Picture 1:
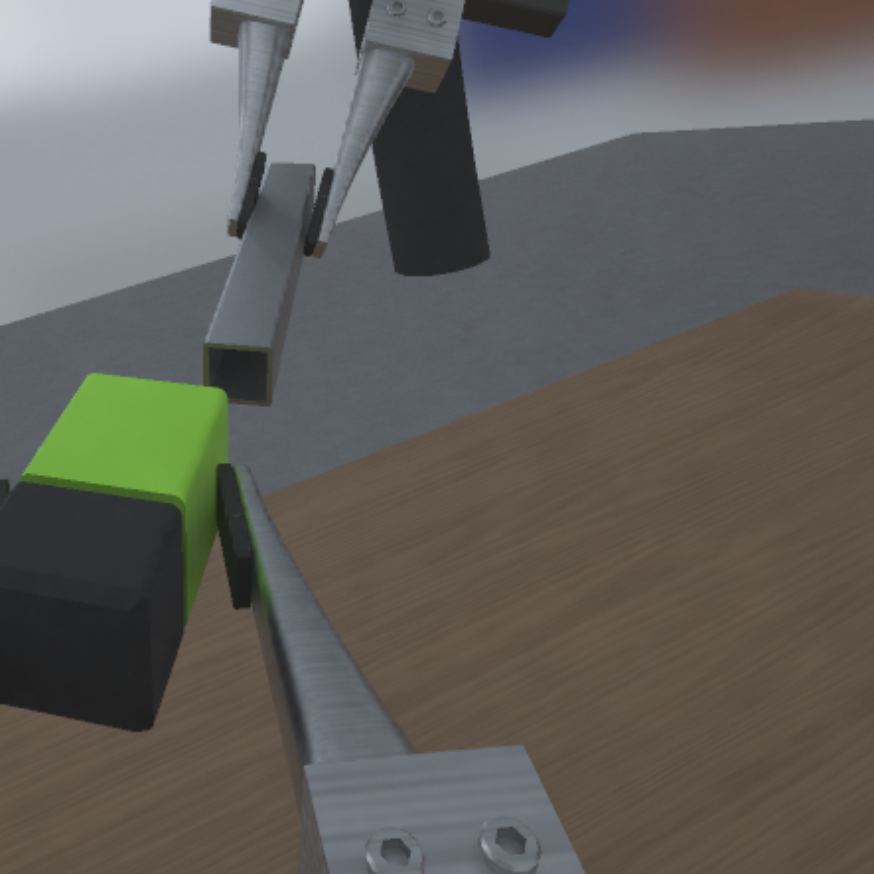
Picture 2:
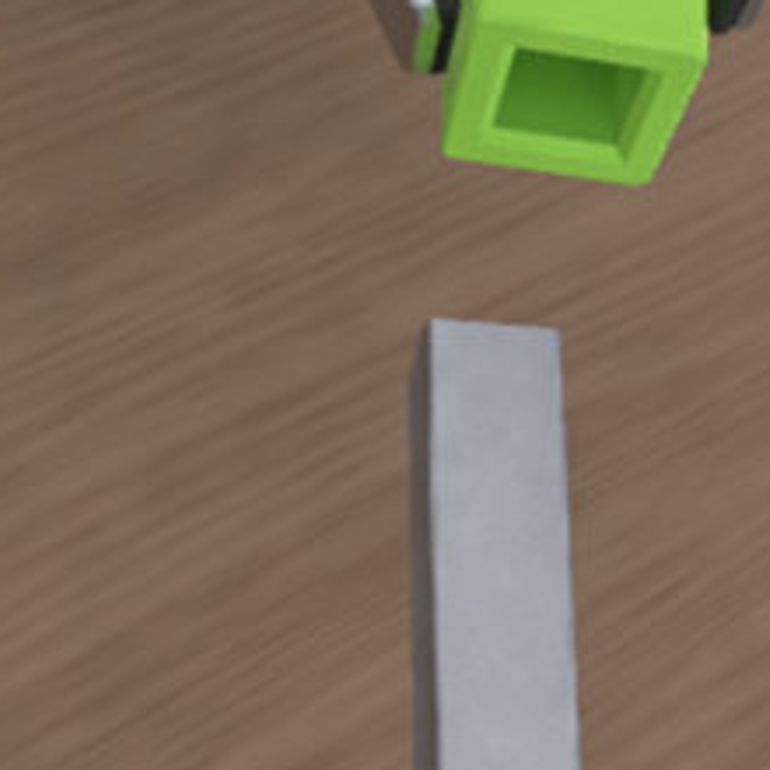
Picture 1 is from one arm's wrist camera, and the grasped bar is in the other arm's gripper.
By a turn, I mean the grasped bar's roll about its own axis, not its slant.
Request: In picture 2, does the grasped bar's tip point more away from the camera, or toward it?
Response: away

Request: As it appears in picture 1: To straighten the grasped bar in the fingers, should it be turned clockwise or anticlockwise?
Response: clockwise

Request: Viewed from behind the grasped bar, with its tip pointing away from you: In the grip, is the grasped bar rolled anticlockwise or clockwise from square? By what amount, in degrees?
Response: clockwise, 12°

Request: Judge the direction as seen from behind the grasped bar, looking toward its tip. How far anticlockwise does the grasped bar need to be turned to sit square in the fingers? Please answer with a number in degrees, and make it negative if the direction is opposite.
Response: 12

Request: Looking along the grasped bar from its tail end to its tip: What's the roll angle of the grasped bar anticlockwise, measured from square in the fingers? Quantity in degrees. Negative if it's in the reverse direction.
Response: -12
